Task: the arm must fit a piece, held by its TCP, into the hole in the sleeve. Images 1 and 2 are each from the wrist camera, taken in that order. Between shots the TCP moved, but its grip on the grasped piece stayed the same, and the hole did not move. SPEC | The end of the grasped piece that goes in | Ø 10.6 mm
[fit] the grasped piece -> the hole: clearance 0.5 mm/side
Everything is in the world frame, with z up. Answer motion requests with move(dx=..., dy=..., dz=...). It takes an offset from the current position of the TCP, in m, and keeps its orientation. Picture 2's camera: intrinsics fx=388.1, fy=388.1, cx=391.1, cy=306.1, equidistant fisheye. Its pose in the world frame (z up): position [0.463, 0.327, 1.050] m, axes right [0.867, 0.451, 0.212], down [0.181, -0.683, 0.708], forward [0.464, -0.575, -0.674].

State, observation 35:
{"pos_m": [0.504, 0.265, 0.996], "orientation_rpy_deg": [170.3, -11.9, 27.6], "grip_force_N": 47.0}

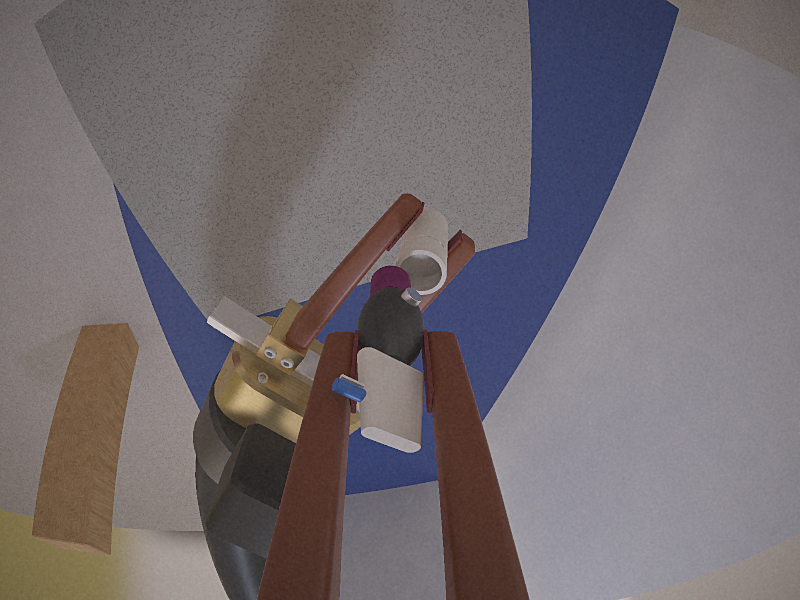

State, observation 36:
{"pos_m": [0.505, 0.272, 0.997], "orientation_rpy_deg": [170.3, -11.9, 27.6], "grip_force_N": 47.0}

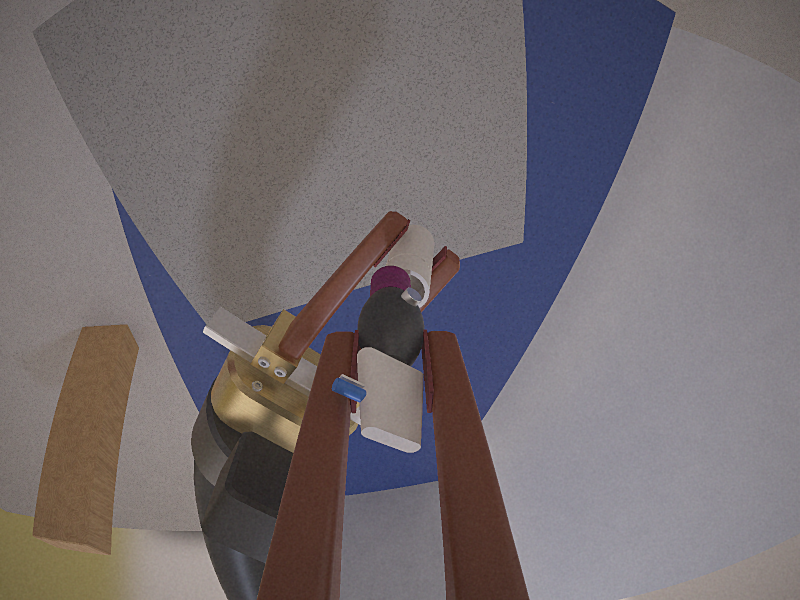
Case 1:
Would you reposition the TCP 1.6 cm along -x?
move(dx=-0.016, dy=0.000, dz=0.000)
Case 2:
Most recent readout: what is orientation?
[170.3, -11.9, 27.6]
